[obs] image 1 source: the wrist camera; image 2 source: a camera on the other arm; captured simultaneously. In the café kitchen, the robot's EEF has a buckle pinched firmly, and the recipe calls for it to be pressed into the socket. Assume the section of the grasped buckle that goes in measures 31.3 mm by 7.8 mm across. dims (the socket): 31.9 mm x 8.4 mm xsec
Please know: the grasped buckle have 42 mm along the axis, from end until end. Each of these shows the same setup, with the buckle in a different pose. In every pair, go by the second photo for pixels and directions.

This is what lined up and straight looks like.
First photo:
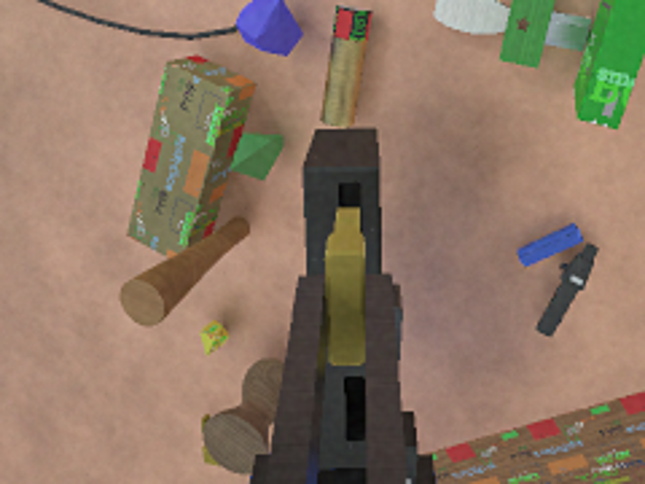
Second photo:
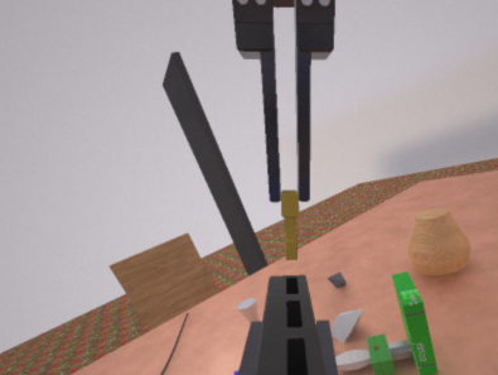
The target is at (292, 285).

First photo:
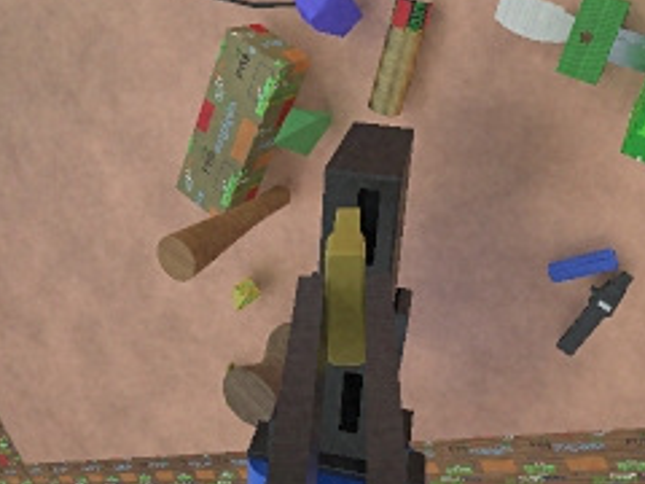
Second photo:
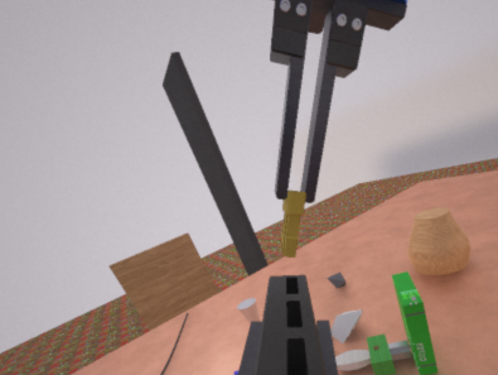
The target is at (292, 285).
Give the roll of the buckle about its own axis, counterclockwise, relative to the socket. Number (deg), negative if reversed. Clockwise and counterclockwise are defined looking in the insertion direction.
6
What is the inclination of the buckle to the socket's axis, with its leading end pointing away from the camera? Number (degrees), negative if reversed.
-4
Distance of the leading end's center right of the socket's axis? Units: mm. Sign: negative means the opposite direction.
-2.7
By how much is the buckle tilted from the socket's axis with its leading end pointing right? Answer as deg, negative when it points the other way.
-8
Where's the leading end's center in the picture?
(287, 252)

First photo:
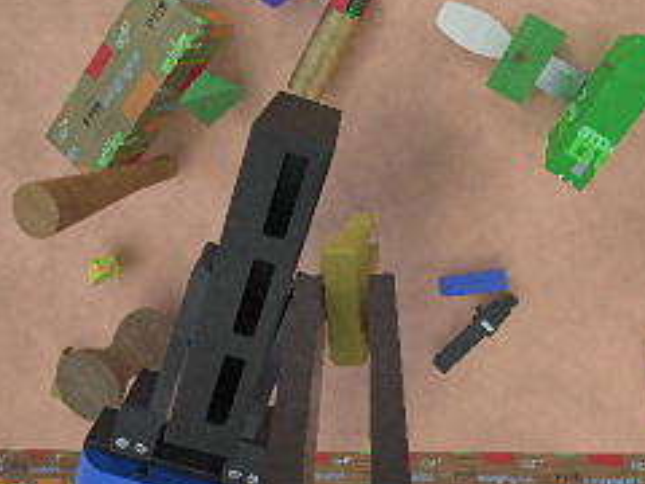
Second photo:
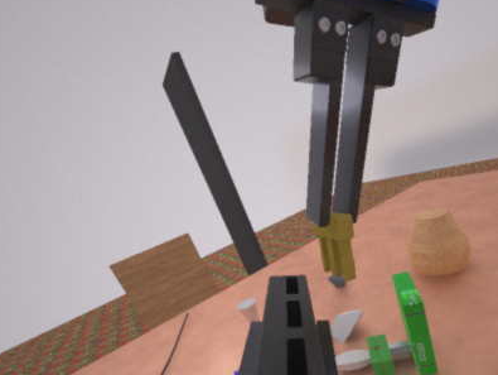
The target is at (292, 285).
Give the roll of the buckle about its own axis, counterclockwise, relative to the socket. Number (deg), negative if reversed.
23
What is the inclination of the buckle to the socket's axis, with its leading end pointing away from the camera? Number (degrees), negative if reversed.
2
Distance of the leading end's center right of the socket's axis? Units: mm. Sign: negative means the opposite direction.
32.9
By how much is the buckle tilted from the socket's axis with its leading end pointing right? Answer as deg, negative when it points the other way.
10
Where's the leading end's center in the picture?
(339, 274)

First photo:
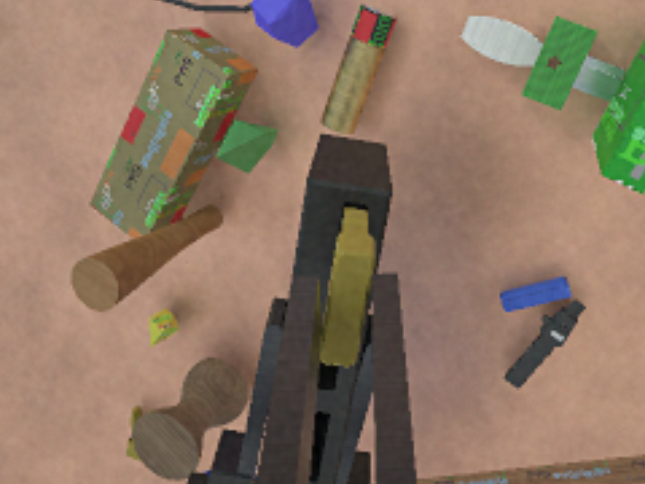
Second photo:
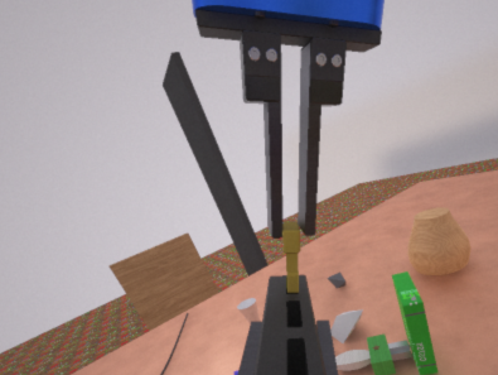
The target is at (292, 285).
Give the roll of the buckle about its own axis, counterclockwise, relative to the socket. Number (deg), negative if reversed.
0
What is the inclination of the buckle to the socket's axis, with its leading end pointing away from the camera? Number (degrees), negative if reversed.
0
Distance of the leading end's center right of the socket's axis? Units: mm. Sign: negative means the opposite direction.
0.3
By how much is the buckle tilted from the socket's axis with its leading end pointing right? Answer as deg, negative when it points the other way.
0
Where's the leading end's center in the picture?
(292, 284)

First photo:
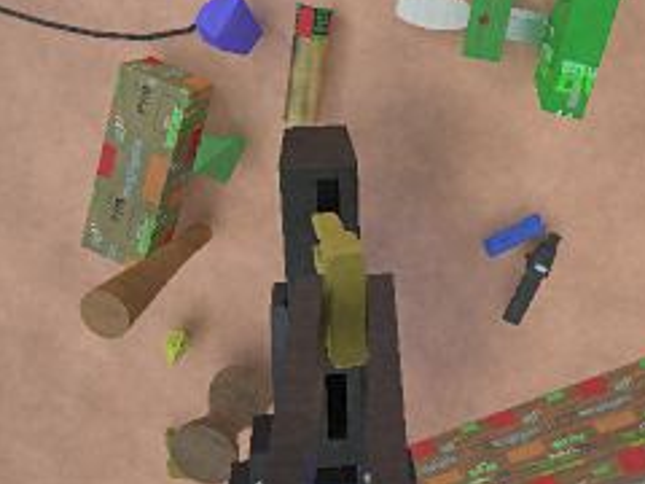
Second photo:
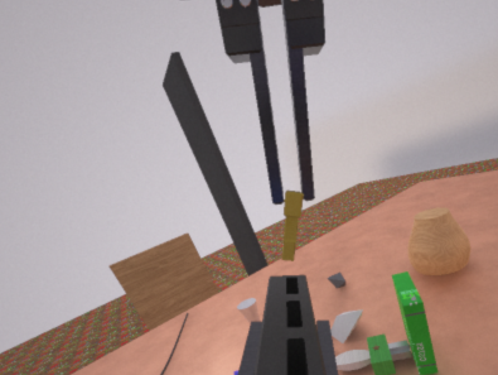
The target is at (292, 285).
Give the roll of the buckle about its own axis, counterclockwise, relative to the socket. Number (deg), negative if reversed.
0
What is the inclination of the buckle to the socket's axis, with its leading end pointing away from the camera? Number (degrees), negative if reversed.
-2
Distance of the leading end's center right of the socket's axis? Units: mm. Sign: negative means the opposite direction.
-2.4
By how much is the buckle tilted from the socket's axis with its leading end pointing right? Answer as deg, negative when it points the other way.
-7
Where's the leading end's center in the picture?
(287, 255)
